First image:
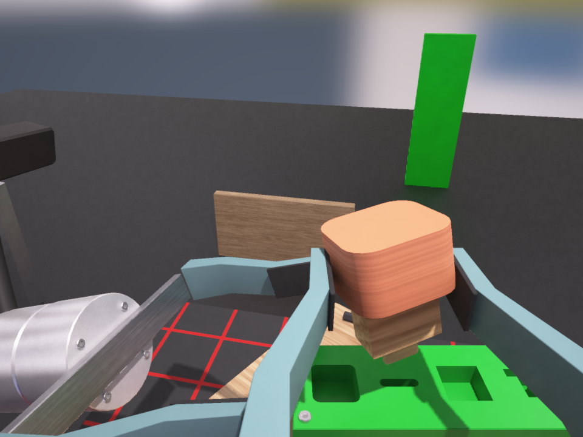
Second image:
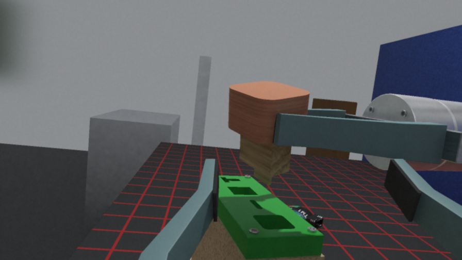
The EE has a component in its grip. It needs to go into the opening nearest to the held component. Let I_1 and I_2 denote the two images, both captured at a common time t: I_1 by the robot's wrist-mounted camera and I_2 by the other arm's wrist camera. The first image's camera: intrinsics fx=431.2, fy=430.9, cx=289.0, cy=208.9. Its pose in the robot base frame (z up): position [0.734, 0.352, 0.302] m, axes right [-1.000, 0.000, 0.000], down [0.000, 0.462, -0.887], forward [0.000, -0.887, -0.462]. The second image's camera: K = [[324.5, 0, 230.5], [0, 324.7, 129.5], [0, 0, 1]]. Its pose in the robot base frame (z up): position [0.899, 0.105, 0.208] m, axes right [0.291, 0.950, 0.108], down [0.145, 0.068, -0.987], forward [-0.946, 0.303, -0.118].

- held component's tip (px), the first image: [400, 356]
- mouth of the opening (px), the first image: [398, 382]
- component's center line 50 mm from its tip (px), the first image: [387, 263]
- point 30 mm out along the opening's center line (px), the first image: [406, 337]
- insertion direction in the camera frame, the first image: [0.00, 0.89, 0.46]
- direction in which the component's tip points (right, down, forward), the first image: [0.20, 0.93, 0.32]
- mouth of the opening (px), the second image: [256, 204]
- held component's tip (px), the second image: [262, 180]
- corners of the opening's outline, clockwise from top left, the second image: [248, 199], [254, 199], [263, 209], [257, 209]
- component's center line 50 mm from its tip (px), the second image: [266, 116]
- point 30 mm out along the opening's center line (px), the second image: [260, 165]
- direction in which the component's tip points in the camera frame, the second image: [-0.03, 0.94, 0.34]
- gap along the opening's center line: 19.6 mm
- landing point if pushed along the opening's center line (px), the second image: [259, 205]
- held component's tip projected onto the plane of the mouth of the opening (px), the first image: [396, 385]

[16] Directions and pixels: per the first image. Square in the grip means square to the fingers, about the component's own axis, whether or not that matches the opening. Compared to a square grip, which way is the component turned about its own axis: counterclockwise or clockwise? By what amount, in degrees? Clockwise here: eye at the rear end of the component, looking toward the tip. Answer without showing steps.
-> counterclockwise, 17.2 deg

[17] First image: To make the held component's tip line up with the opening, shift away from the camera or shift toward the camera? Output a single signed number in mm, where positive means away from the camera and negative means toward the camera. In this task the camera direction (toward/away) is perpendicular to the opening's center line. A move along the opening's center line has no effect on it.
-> +2.4

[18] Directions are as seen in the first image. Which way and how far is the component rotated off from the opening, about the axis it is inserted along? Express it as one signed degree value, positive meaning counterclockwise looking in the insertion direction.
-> +18.0°

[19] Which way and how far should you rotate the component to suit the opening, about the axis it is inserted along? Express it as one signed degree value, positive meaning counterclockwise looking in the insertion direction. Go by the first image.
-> -18.0°

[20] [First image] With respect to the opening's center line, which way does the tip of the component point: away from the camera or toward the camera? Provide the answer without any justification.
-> toward

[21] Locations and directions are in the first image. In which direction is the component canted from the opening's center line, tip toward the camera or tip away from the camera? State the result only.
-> toward

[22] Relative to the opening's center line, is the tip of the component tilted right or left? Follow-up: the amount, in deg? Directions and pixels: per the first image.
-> right, 13.6 deg

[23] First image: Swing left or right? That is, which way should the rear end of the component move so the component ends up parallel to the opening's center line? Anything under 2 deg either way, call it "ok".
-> right

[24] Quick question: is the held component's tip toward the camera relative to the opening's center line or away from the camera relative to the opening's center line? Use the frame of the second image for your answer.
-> toward

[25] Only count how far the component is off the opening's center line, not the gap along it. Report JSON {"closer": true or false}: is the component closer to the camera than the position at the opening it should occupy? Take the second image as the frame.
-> {"closer": true}
